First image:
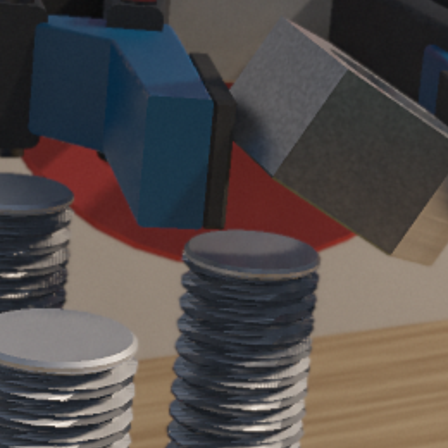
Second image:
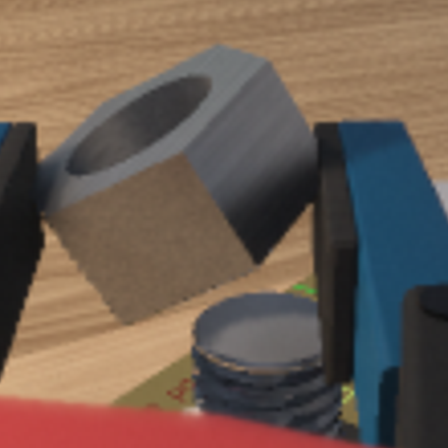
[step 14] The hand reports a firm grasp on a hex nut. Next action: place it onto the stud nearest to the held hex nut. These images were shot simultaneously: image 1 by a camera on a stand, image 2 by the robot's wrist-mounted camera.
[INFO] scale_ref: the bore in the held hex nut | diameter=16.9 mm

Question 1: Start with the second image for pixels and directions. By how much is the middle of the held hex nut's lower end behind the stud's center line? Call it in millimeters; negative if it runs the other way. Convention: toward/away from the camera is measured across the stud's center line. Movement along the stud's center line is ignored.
5.1
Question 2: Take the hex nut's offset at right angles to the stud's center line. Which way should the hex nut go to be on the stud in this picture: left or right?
right
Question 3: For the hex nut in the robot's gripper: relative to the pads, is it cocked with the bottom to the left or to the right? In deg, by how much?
Right, 30°
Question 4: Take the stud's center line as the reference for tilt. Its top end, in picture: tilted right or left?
left
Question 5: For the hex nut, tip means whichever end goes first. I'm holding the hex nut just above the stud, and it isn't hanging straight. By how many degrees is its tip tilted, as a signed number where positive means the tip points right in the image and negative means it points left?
30°
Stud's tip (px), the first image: (253, 249)
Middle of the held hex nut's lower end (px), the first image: (321, 194)
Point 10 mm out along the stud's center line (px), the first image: (261, 163)
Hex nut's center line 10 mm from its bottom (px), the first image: (374, 120)
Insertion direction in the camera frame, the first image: [-0.12, 0.97, 0.22]
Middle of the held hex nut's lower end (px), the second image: (208, 231)
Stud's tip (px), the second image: (268, 325)
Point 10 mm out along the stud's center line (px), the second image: (268, 236)
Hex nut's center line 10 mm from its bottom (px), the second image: (157, 153)
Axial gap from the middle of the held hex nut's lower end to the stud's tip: 8.1 mm
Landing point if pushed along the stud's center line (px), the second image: (209, 301)
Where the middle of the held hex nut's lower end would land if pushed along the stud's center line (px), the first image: (313, 265)
